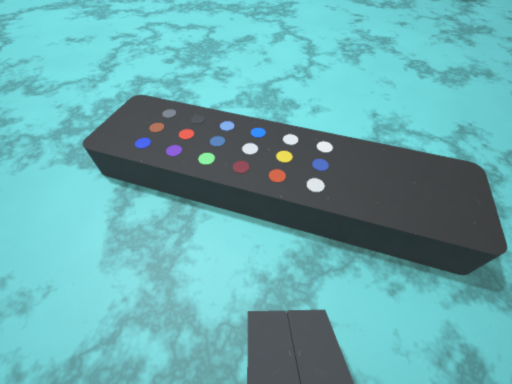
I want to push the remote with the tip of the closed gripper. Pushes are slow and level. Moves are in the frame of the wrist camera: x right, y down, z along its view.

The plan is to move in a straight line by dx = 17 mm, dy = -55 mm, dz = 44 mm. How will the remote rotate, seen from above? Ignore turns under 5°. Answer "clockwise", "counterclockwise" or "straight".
counterclockwise
